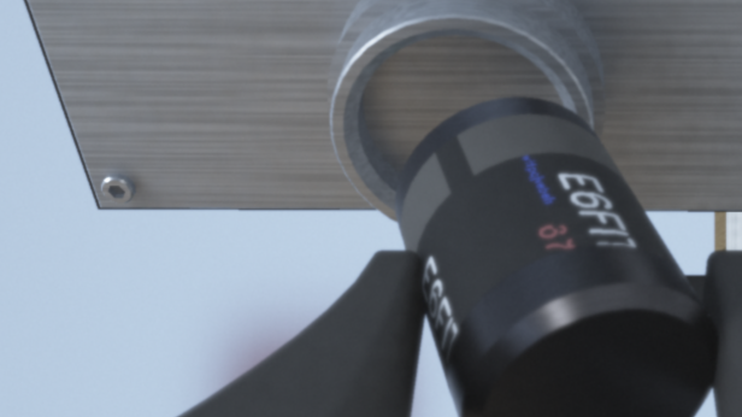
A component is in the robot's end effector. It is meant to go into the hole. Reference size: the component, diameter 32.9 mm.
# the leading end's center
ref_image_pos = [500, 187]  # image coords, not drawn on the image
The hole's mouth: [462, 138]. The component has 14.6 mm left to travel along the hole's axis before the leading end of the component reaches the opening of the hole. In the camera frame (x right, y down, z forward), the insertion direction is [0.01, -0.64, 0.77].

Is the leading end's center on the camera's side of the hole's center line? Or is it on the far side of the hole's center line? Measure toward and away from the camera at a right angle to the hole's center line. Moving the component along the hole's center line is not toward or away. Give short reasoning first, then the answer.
Leading end at [500, 187], hole at [462, 138]
Gap along the axis ≈ 14.6 mm
Pushed straight in, it lands at [505, 136]
Its miss has a component of 8.4 px towards the camera
Scale that way ≈ 5.26 px/mm
Offset = 8.4 / 5.26 = 1.6 mm
Final answer: camera's side
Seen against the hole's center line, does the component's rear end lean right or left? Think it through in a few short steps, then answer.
Leading end at [500, 187]
30 mm back along its center line: [559, 313]
If it were straight, that would be at [488, 319]
The difference has a component of 69.7 px right
At about 7.7 px/mm, that's 69.7 / 7.7 = 9.1 mm
Its rear end leans asin(9.1 / 30) = 18° that way, so its leading end points left
Final answer: right
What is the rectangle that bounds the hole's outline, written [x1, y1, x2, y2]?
[355, 42, 567, 223]
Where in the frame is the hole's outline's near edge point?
[472, 42]
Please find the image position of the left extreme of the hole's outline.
[355, 124]
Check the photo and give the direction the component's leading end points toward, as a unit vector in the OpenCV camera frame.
[-0.30, -0.62, 0.73]
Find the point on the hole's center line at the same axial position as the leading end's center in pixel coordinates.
[454, 189]
